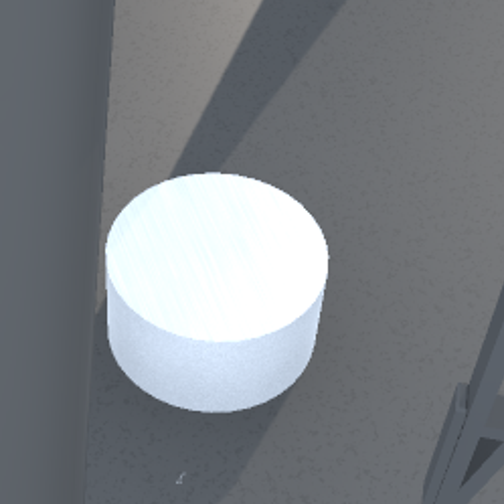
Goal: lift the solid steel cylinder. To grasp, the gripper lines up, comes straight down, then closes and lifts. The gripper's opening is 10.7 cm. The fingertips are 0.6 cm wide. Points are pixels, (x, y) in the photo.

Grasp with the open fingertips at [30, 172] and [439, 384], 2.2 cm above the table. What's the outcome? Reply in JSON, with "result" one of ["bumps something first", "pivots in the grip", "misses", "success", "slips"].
{"result": "success"}
